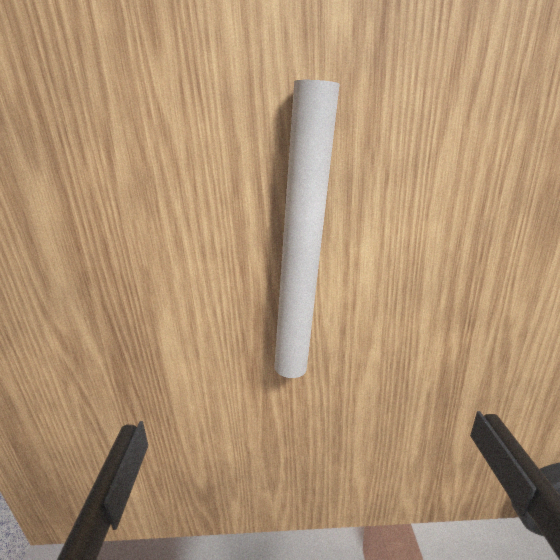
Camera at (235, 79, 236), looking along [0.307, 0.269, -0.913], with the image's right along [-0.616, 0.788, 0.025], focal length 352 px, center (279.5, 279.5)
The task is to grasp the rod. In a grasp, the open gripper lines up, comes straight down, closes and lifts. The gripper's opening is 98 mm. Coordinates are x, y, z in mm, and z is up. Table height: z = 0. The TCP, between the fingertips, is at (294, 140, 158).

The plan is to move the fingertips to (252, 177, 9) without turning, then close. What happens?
A finger hits the rod on the way in.

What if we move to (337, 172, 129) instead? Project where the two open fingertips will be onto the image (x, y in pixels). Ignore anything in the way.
(184, 470) and (407, 463)

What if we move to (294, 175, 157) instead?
(244, 478) and (540, 469)

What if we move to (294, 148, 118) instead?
(195, 362) and (434, 356)

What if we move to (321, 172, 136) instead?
(202, 463) and (442, 456)
